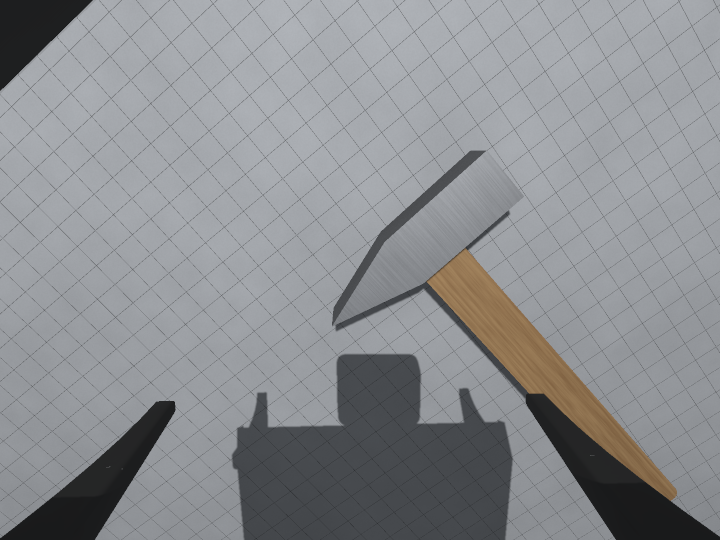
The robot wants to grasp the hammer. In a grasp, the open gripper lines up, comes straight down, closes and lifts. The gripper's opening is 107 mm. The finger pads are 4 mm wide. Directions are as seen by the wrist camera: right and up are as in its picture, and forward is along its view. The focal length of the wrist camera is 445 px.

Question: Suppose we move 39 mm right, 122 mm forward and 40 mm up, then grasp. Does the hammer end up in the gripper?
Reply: No.
